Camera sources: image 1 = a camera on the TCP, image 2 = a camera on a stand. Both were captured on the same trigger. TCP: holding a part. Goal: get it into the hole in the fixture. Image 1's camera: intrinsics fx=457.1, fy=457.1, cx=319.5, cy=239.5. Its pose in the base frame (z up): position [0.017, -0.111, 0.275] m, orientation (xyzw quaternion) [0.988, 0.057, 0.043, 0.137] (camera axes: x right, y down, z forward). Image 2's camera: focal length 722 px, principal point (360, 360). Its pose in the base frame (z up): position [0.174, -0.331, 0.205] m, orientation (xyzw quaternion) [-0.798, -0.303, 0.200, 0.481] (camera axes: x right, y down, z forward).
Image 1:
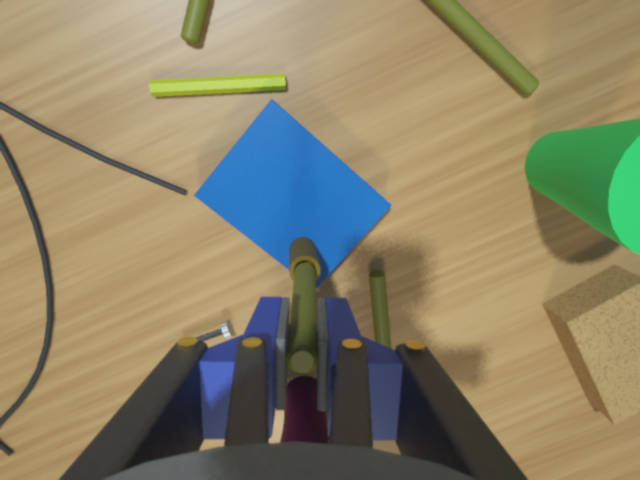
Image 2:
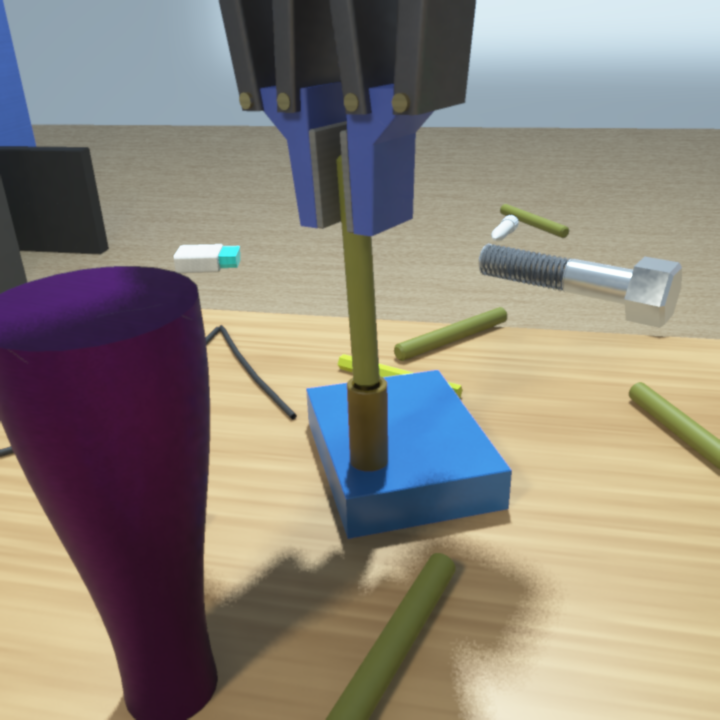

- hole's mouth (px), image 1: (305, 271)
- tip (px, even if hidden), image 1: (304, 271)
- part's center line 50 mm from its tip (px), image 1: (303, 322)
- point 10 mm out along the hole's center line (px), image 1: (305, 279)
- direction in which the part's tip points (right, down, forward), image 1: [-0.02, -0.27, 0.96]
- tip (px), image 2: (366, 382)
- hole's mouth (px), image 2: (367, 383)
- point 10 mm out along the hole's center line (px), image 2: (366, 356)
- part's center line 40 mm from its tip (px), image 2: (359, 267)
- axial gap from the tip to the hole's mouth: 0.3 mm
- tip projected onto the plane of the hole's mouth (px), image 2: (366, 383)
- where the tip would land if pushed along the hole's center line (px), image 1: (304, 271)
